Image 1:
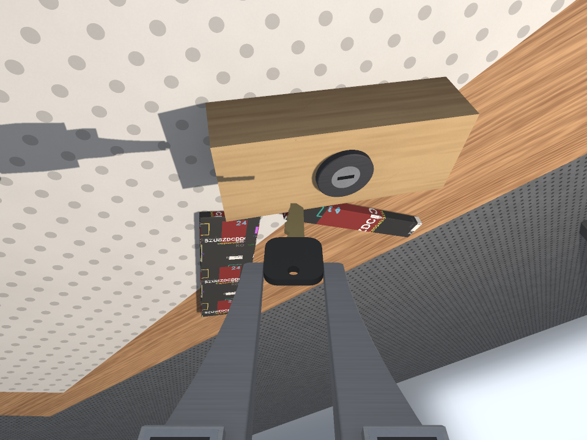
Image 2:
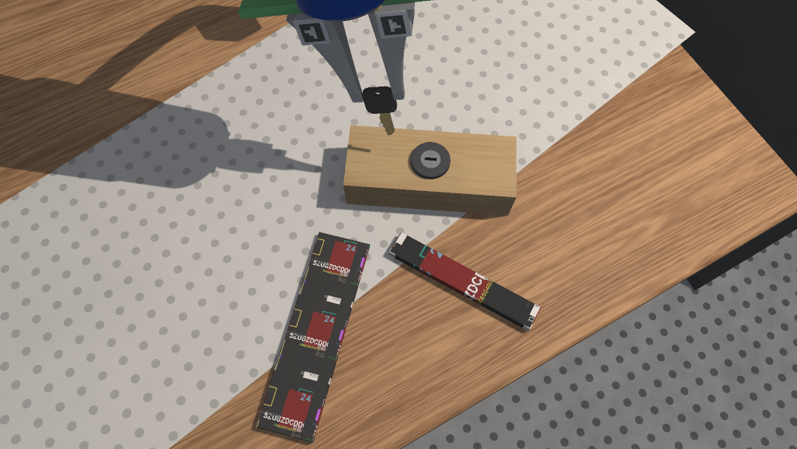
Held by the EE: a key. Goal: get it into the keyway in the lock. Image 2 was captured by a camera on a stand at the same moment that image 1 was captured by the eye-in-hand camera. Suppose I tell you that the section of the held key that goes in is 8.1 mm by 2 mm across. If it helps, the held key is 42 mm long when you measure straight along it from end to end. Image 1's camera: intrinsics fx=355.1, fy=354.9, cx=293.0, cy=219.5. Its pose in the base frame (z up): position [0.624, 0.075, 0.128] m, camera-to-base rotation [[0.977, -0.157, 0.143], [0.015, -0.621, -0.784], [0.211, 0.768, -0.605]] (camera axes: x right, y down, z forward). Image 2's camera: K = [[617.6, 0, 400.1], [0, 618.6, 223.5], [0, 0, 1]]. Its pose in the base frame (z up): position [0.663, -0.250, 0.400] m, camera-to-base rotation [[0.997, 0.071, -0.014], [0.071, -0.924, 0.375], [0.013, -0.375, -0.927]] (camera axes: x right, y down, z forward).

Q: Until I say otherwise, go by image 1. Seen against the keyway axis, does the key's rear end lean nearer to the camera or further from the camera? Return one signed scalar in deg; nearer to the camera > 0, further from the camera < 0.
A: +15
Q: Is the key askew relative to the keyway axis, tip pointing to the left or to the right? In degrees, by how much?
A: 8° right
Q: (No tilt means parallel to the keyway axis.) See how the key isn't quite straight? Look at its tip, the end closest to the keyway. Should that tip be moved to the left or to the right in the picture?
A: Left
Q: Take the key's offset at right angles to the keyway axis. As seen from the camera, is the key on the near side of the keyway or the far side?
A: near
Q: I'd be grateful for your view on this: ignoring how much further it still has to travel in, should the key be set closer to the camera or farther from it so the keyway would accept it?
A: farther
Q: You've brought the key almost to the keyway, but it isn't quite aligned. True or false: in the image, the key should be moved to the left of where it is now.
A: False
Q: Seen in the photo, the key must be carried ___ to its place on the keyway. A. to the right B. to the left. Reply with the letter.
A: A
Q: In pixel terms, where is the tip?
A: (293, 205)
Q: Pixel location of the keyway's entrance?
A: (345, 177)
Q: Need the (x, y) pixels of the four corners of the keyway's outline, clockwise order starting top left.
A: (337, 177), (354, 174), (353, 177), (337, 180)
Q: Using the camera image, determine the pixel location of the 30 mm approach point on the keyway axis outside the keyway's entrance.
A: (367, 226)
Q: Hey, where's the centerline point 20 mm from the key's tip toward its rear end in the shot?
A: (293, 237)
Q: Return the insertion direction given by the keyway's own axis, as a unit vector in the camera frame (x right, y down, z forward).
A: [-0.21, -0.77, 0.60]
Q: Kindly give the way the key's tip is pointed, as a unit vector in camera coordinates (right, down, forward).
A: [0.00, -0.64, 0.77]
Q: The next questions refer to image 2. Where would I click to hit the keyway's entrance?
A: (430, 159)
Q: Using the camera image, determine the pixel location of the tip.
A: (389, 133)
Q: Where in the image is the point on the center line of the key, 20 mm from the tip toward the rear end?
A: (383, 113)
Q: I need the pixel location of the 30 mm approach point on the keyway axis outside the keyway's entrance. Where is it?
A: (433, 137)
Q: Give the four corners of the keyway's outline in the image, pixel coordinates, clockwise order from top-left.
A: (424, 157), (436, 158), (436, 160), (424, 160)
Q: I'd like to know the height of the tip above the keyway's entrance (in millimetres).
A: 18.1
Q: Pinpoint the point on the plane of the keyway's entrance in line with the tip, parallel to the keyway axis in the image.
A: (389, 147)
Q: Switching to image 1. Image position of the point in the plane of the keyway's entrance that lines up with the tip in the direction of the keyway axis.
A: (284, 175)
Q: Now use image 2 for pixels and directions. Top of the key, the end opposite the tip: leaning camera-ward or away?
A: Away
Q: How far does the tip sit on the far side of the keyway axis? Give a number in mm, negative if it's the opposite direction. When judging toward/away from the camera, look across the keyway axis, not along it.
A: +7.7
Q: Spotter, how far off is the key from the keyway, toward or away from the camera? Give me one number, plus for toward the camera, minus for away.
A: -7.7 mm
